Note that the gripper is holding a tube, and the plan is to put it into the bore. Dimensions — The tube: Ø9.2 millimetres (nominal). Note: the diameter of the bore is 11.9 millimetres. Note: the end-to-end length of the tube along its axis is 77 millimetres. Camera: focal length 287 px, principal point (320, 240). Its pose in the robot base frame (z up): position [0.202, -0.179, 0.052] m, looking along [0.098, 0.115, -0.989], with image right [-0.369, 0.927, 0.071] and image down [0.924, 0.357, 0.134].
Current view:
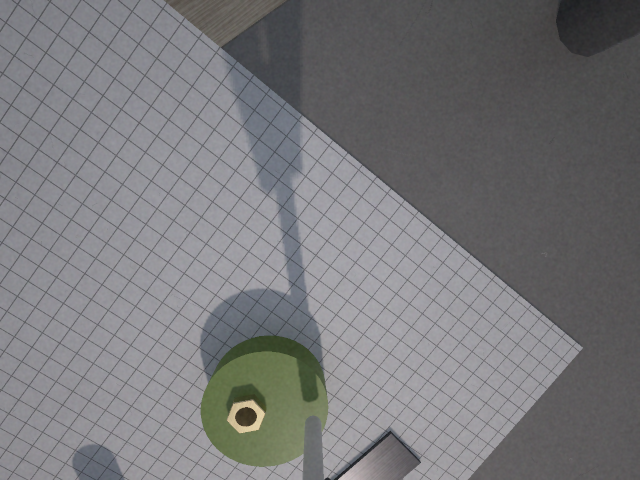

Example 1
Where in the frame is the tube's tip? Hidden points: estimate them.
(313, 423)
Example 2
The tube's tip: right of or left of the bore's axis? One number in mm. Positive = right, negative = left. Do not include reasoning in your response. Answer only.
37
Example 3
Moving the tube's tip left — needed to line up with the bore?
yes
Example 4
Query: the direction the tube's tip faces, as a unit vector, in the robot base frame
[0.12, 0.10, -0.99]
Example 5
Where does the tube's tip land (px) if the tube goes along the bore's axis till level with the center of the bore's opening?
(312, 420)
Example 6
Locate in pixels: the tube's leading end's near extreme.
(313, 415)
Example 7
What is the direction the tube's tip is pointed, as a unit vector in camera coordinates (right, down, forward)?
[-0.03, 0.02, 1.00]
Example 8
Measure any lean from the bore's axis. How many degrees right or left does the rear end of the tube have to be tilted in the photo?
3.4° right.
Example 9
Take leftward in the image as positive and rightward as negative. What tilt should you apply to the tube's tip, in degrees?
3.4°
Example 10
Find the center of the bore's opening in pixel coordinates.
(246, 417)
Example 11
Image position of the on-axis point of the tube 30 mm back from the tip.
(313, 465)
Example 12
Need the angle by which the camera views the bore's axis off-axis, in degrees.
39.8°
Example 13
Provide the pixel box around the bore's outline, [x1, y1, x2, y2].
[235, 407, 256, 426]
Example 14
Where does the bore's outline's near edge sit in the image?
(246, 407)
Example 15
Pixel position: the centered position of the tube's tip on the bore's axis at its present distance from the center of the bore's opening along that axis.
(245, 420)
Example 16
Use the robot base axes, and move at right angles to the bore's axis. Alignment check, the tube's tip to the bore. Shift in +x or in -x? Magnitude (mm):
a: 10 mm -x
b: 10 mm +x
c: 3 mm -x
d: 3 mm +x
b
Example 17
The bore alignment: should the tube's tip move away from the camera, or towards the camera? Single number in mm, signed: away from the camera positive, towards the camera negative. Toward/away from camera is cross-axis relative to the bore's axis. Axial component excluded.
0
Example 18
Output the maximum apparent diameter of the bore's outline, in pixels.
22 px
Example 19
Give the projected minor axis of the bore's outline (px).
19 px
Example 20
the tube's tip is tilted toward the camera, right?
no
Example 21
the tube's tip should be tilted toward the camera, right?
yes
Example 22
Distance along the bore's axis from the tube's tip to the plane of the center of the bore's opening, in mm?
3 mm
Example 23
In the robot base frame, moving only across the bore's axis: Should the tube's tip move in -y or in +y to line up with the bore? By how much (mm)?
-y, 36 mm
